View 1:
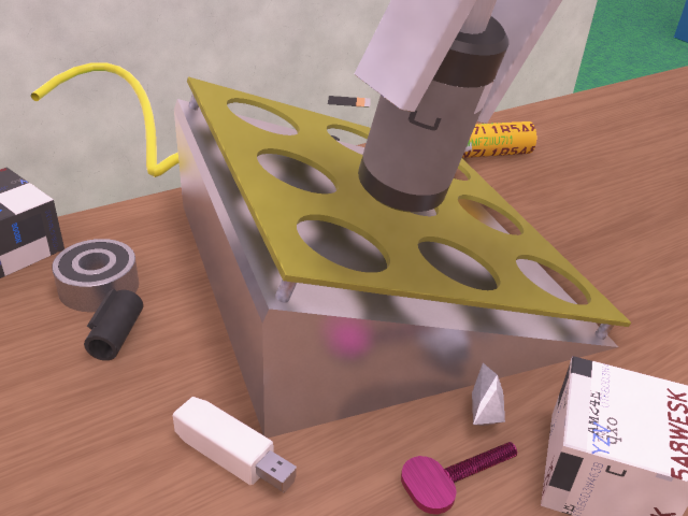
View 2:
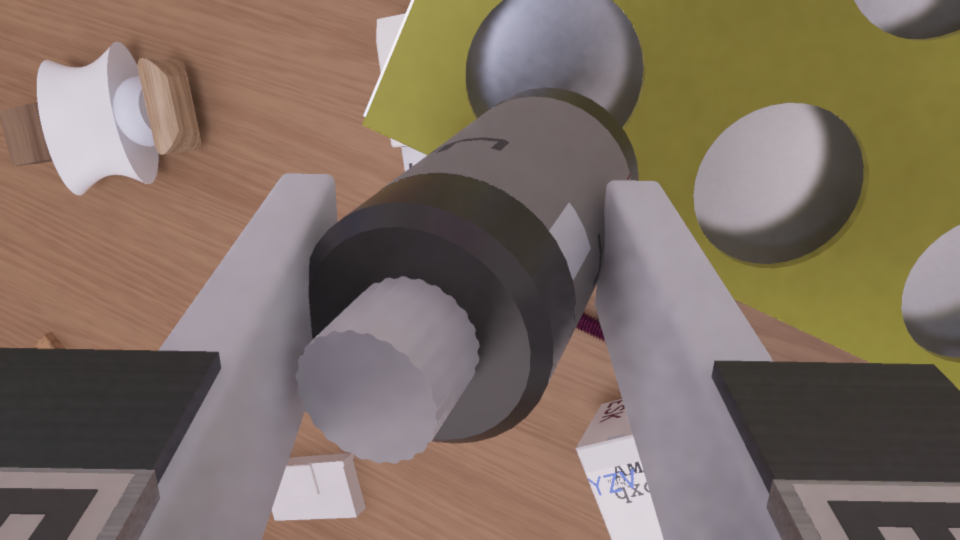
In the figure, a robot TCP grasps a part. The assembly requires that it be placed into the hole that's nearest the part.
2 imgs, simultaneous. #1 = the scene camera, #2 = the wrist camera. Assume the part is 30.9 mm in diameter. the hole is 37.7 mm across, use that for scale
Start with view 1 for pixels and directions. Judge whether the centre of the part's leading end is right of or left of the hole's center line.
Right

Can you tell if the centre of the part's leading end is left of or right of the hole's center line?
Right

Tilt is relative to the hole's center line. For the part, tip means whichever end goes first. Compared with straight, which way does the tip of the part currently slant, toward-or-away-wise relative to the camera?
Away from the camera

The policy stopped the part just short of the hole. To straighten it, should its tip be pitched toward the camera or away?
Its tip should be pitched toward the camera.

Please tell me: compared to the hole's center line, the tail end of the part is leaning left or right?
Left

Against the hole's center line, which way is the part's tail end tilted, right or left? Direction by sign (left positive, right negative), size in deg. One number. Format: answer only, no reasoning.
6

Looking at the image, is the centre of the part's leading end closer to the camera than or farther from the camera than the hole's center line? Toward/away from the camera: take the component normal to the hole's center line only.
Closer

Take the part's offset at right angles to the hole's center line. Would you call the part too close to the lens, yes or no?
Yes
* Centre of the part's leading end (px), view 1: (400, 186)
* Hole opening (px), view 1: (344, 242)
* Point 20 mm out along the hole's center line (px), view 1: (365, 196)
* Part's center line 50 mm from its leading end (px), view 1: (447, 54)
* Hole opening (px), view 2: (554, 77)
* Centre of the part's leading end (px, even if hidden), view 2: (552, 172)
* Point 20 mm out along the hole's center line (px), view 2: (561, 94)
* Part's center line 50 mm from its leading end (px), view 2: (449, 297)
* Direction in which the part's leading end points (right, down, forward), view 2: [0.33, -0.41, 0.85]
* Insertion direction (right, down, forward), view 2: [0.03, -0.39, 0.92]
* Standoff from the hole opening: 31.7 mm
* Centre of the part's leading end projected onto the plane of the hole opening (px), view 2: (544, 132)
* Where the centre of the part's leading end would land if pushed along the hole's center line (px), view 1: (363, 261)

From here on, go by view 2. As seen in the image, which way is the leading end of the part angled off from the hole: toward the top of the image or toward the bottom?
top

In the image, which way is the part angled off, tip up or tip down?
Tip up

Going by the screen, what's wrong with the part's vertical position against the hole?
It's low

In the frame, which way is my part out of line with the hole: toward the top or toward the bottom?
bottom
